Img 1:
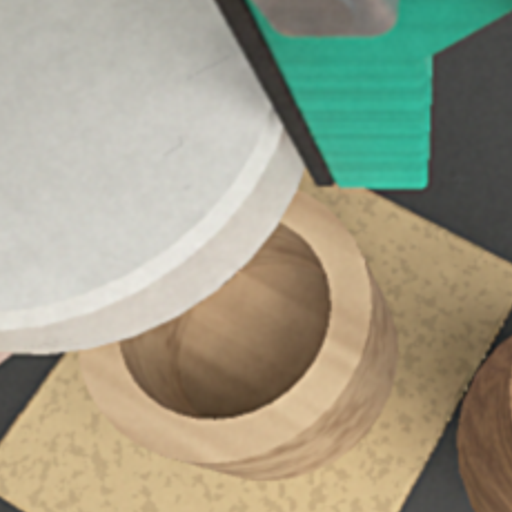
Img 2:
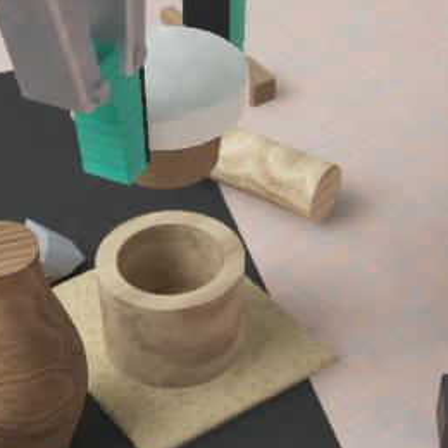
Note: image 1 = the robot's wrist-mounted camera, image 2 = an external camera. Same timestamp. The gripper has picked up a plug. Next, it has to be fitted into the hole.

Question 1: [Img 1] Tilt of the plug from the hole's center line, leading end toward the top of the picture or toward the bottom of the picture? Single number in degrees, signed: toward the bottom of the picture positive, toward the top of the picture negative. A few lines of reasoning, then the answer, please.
Leading end at (154, 194)
20 mm back along its center line: (62, 103)
If it were straight, that would be at (62, 103)
The difference has a component of 0.0 px toward the top of the picture
At about 11.21 px/mm, that's 0.0 / 11.21 = 0.0 mm
Its back end leans asin(0.0 / 20) = 0° that way
Answer: 0

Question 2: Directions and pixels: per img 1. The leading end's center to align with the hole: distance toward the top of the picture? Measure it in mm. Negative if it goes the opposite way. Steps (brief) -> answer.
Leading end at (154, 194), hole at (225, 312)
Gap along the axis ≈ 36.7 mm
Pushed straight in, it lands at (252, 292)
Its miss has a component of 20.0 px toward the top of the picture
Scale that way ≈ 7.07 px/mm
Offset = 20.0 / 7.07 = 2.8 mm
Answer: -2.8

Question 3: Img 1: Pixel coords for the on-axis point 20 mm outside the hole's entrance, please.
(174, 269)

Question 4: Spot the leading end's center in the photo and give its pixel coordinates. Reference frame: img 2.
(167, 157)

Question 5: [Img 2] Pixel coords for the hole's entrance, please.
(170, 258)

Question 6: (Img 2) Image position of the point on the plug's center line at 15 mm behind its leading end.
(164, 105)

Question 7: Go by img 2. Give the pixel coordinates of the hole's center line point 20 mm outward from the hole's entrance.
(166, 199)

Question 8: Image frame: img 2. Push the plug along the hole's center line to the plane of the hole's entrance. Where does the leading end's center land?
(173, 269)
